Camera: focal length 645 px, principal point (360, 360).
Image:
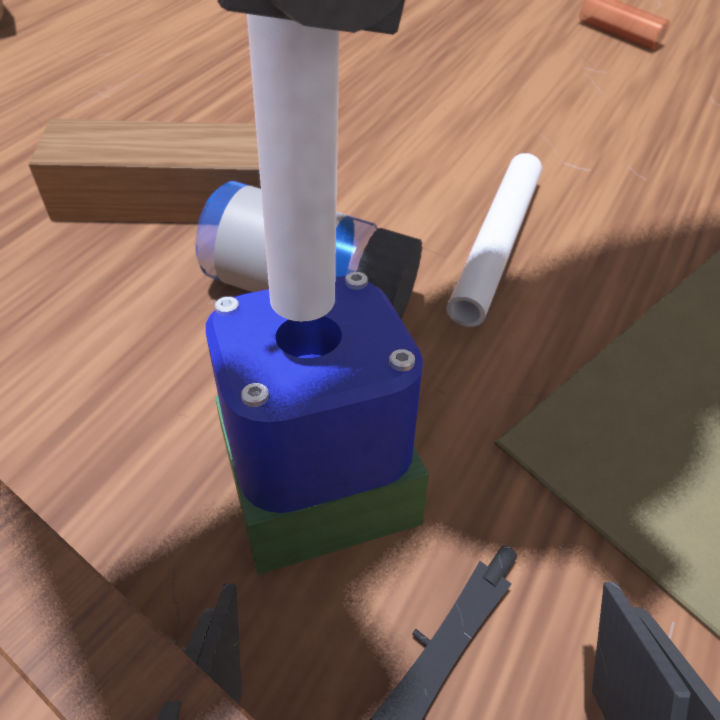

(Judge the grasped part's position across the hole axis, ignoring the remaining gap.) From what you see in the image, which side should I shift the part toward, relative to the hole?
The right
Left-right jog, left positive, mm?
-0.8 mm
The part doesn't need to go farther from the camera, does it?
Yes, it does.
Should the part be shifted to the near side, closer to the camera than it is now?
No
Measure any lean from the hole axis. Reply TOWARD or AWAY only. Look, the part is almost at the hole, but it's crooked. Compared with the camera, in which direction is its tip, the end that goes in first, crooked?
AWAY
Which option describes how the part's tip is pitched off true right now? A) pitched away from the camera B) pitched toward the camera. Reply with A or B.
A
